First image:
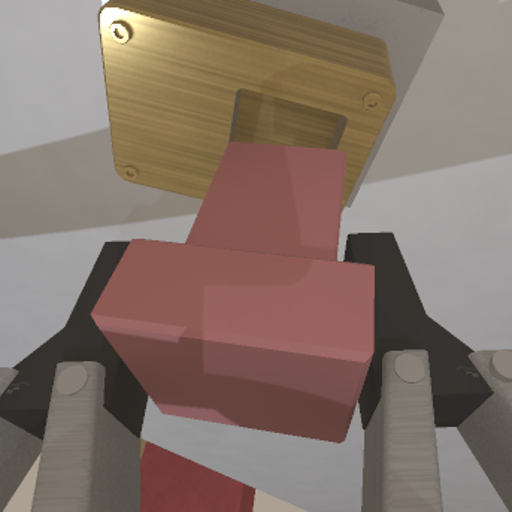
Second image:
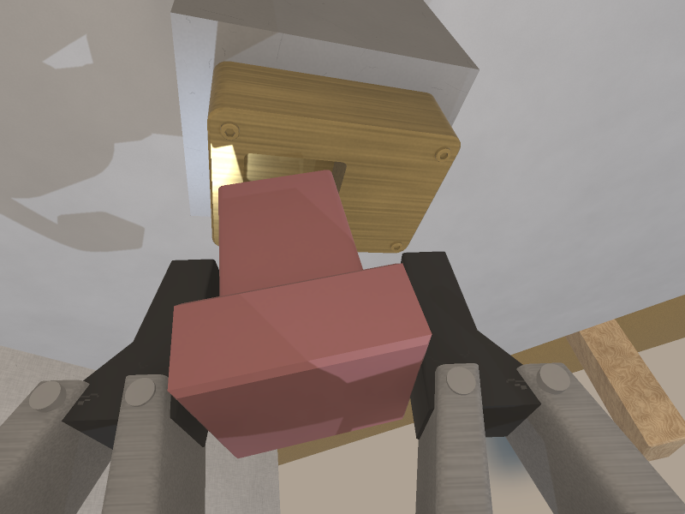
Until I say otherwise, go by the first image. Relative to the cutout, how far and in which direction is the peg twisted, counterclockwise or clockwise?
It's twisted 14° counterclockwise.

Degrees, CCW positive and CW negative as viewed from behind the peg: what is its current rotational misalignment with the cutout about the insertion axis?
14°

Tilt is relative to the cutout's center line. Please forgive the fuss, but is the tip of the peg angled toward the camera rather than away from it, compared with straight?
Yes

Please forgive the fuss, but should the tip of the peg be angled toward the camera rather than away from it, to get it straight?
No

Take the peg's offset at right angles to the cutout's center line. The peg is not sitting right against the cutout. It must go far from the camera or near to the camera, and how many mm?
Near to the camera, by 4 mm.

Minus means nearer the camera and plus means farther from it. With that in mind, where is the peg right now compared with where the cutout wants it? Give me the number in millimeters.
+4 mm

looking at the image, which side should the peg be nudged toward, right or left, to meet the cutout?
left

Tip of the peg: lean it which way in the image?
Left
